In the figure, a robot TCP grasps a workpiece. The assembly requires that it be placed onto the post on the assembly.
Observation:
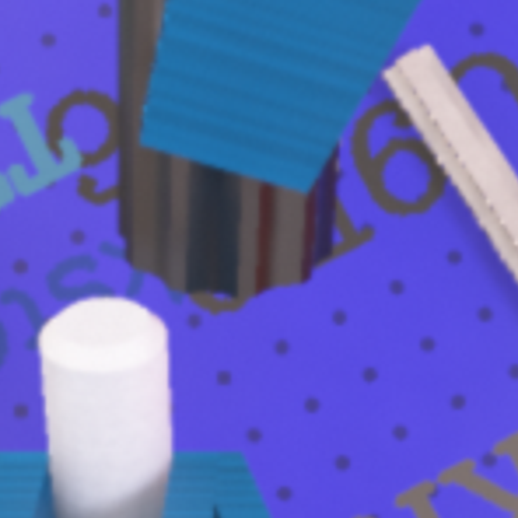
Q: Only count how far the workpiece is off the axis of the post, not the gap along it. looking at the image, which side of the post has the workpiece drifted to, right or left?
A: right

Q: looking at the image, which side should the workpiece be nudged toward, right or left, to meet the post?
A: left

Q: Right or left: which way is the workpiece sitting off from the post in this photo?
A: right

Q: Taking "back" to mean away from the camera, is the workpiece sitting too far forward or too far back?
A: too far back

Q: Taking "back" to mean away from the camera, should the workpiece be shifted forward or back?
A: forward

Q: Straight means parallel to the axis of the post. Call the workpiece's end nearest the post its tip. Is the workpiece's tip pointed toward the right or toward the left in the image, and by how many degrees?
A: Toward the left, 3°

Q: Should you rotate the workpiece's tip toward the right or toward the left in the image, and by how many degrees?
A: Toward the right, 3°

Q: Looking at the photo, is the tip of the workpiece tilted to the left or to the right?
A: To the left.
